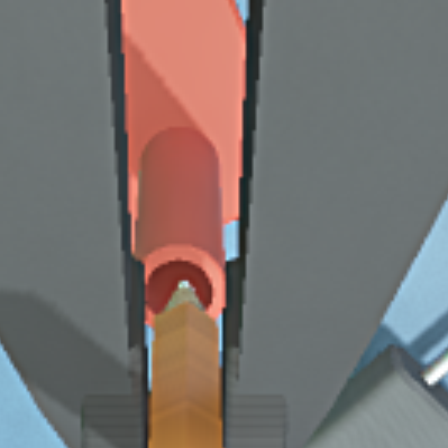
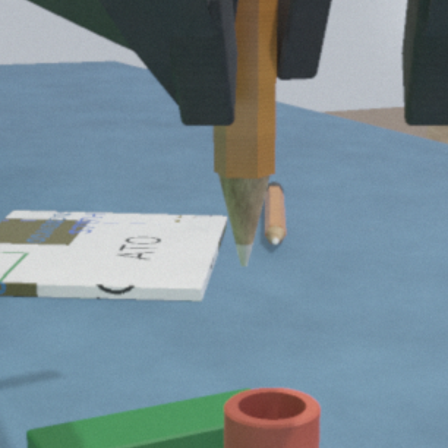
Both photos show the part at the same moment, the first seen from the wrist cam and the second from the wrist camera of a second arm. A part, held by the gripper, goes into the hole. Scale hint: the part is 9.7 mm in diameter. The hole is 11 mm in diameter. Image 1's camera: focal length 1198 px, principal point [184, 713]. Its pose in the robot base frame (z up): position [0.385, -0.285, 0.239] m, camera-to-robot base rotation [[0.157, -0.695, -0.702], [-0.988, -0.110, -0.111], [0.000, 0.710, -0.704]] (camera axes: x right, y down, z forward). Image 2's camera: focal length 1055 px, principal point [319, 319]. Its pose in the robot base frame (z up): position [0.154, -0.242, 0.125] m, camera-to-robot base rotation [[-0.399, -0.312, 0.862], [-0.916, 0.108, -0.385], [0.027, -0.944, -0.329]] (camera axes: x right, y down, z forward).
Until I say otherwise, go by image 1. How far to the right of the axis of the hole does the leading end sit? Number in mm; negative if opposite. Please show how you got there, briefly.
Leading end at [184, 283], hole at [178, 293]
Gap along the axis ≈ 20.2 mm
Pushed straight in, it lands at [184, 224]
Its miss has a component of 5.4 px right
Scale that way ≈ 6.41 px/mm
Offset = 5.4 / 6.41 = 0.8 mm
So: 0.8
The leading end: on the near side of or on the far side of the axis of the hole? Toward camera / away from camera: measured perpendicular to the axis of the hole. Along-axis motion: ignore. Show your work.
Image 1: leading end at [184, 283], hole at [178, 293]
Image 2: leading end at [244, 265], hole at [272, 405]
Let g be the gap along the axis, d the offset away from image 1's camera, and s the offset to the right in image 1
s ≈ 0.8 mm
In image 1 it looks -1.3 mm out along the axis: 0.44 g + 0.9 d = -1.3
In image 2 it looks 22.5 mm out along the axis: 0.91 g - 0.35 d + 0.2 s = 22.5
Solving: g = 20.2 mm, d = -11.3 mm
So: near side
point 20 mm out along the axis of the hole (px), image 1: [178, 355]
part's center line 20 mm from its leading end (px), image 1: [184, 353]
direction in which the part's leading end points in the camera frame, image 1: [0.00, -0.71, 0.70]
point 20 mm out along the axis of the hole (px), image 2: [273, 285]
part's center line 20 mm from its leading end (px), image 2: [244, 141]
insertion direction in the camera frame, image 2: [-0.03, 0.94, 0.33]
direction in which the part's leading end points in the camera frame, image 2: [-0.03, 0.94, 0.33]
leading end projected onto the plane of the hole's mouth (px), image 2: [243, 380]
